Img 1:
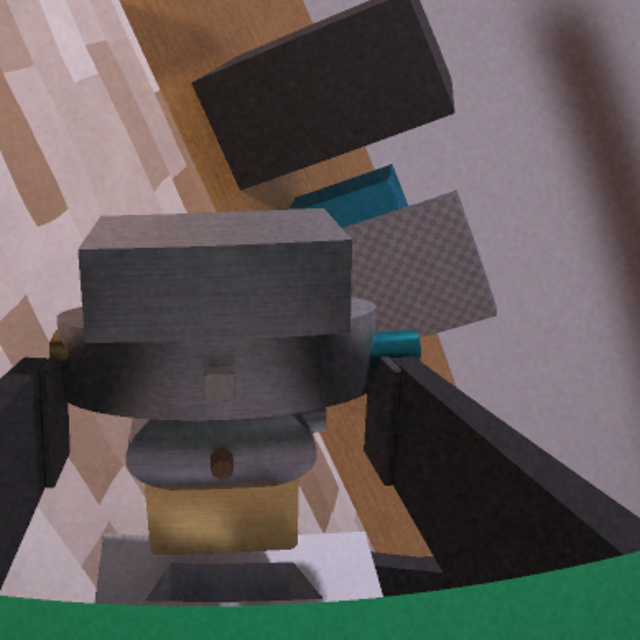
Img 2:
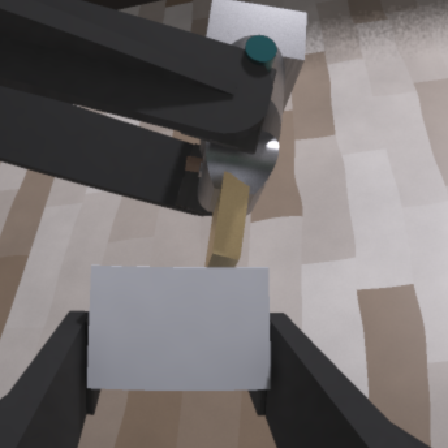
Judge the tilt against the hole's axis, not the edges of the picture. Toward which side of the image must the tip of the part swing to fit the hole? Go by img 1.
Left

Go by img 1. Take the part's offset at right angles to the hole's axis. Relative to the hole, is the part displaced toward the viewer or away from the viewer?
Away from the viewer

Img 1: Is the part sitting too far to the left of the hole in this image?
Yes

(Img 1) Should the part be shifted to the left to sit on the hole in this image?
No

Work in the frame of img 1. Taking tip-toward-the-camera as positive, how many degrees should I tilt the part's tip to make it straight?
-9 degrees
